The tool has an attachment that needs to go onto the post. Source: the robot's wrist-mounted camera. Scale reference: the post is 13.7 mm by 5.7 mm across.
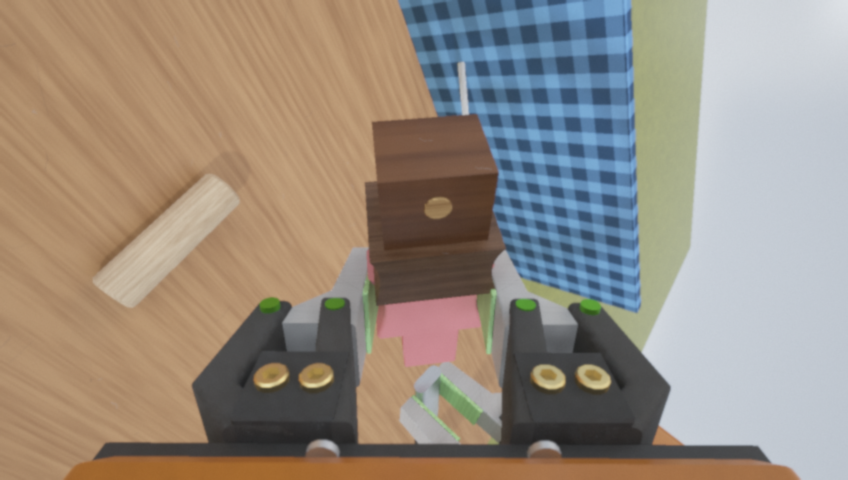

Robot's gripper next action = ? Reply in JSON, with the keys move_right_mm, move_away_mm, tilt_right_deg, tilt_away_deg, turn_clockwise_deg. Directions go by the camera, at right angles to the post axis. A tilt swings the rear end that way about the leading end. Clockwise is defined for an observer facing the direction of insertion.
{"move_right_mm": 0.1, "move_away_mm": 0.0, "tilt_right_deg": 0, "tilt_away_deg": 0, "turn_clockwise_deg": -41}
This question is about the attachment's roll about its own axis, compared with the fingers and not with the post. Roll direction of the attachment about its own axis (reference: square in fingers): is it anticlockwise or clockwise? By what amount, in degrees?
8 degrees anticlockwise
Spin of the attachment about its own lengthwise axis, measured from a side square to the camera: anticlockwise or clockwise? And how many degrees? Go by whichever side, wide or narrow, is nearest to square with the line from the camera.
9 degrees anticlockwise
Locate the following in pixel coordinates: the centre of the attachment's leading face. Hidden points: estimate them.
(428, 351)
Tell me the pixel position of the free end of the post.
(427, 378)
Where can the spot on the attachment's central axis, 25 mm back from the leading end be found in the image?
(428, 315)
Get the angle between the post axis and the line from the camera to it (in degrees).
24
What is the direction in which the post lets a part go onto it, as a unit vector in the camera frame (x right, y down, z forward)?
[0.00, 0.66, 0.75]
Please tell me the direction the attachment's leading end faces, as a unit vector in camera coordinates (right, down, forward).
[0.00, 0.66, 0.75]
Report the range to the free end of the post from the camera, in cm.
19.1 cm
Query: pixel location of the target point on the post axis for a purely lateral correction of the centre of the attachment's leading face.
(428, 351)
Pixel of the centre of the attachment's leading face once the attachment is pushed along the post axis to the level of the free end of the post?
(427, 379)
